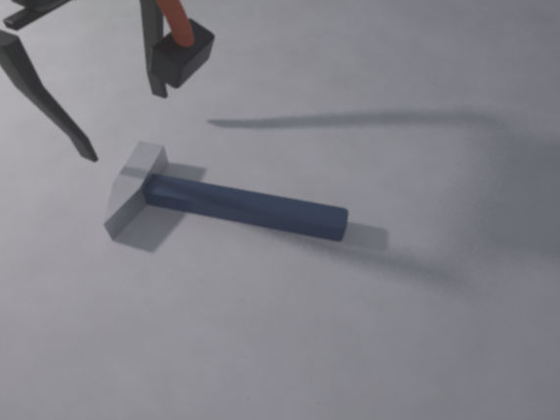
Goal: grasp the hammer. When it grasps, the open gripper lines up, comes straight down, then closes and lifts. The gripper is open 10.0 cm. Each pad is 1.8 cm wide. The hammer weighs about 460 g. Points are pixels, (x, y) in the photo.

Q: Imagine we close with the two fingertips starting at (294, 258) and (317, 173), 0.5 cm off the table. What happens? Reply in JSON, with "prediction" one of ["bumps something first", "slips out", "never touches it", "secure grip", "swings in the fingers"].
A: {"prediction": "swings in the fingers"}
